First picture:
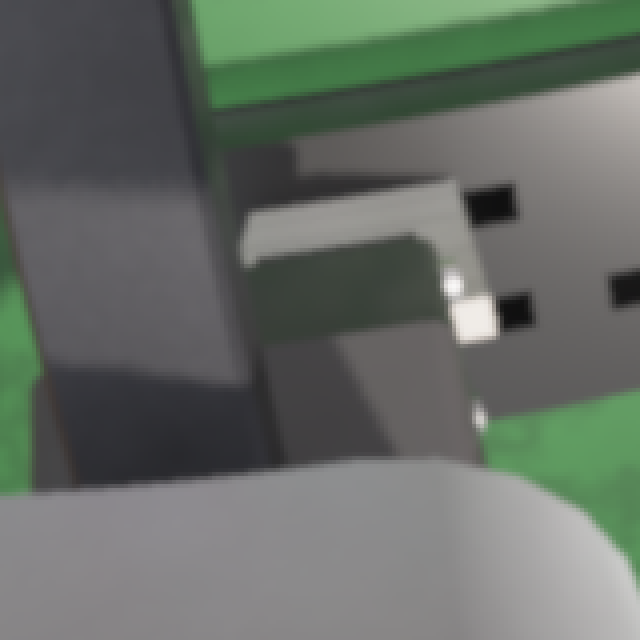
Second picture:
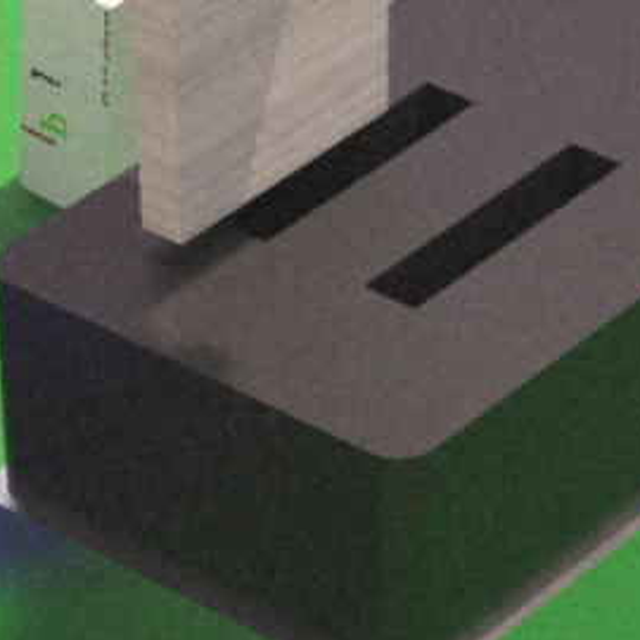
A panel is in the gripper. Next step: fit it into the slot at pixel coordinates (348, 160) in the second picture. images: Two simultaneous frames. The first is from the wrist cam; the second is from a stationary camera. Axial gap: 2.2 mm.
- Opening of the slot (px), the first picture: [412, 220]
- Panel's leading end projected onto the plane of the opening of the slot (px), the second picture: [267, 184]
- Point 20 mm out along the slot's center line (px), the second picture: [346, 13]
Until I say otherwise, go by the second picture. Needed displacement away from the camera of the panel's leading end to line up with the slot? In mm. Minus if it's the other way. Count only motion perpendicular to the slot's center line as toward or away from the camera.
5.0
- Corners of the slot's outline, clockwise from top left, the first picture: [303, 218], [514, 181], [520, 220], [310, 256]
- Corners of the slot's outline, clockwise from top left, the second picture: [215, 220], [427, 81], [476, 102], [265, 242]
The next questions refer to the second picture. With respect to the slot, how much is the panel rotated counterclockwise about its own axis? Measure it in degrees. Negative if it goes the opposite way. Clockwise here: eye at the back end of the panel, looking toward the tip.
0
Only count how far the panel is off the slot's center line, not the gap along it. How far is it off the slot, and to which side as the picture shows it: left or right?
9.6 mm to the left
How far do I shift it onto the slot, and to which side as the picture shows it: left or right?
9.6 mm to the right
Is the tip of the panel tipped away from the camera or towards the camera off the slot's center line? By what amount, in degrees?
0°
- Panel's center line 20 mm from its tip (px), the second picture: [263, 20]
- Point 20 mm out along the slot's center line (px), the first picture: [417, 255]
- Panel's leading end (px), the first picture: [355, 212]
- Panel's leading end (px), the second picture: [267, 168]
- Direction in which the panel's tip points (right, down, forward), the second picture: [-0.01, 0.78, 0.62]
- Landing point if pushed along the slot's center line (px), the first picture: [355, 208]
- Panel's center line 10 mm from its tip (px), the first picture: [355, 229]
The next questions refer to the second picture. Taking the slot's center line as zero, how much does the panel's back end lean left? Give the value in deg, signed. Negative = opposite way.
0
